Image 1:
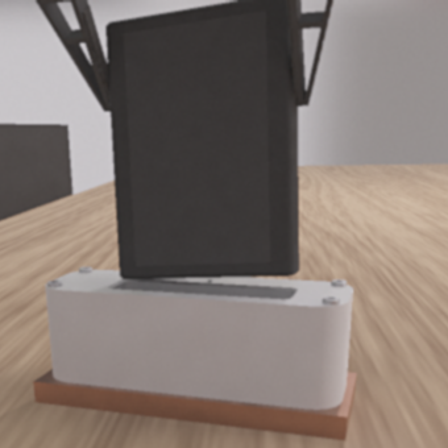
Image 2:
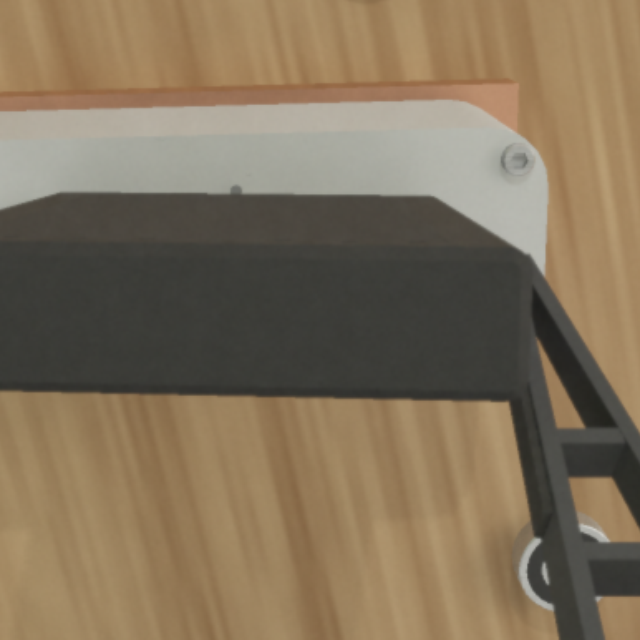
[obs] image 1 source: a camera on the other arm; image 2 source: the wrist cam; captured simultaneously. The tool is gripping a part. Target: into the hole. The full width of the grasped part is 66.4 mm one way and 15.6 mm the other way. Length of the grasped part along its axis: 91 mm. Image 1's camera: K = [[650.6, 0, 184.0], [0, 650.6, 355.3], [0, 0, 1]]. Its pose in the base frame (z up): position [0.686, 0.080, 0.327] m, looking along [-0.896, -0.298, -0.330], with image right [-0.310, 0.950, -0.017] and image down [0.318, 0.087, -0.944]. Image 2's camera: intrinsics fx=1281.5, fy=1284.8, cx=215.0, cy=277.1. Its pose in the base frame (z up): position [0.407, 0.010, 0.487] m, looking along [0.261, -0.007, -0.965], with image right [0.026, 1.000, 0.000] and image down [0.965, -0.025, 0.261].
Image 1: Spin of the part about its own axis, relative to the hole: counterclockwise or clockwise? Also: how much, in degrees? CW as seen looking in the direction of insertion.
1.5° clockwise
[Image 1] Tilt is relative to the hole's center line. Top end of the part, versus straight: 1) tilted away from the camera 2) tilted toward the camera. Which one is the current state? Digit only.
1
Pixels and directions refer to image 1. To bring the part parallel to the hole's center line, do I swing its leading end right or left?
Left
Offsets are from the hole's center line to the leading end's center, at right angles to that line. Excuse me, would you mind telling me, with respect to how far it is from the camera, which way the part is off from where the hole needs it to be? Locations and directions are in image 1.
Too far from the camera
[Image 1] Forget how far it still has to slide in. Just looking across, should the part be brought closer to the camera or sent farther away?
closer
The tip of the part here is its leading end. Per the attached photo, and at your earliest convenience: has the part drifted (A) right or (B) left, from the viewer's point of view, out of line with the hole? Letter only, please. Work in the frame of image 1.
A
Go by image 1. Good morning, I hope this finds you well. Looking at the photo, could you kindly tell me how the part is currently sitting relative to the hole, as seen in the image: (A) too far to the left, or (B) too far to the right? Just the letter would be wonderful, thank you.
B
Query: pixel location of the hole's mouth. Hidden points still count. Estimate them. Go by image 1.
(201,288)
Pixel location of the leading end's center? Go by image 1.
(207,276)
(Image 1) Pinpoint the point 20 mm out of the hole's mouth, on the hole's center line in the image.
(200,233)
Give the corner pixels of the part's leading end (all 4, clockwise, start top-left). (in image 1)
(122,279), (136,277), (296,274), (289,276)
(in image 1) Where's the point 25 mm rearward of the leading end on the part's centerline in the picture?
(205,207)
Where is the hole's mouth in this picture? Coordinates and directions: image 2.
(237,258)
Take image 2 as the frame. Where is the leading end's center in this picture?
(244,239)
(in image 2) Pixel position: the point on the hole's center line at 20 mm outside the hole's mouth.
(239,289)
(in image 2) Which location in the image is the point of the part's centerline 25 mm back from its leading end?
(235,254)
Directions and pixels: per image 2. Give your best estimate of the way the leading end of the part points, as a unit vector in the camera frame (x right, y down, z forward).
[0.07, -0.12, 0.99]
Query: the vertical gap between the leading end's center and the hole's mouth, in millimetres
3
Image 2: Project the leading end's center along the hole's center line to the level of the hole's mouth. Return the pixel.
(244,234)
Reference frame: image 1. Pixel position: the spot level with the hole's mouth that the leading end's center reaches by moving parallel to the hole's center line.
(207,285)
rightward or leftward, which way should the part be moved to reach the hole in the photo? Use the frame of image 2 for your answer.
leftward
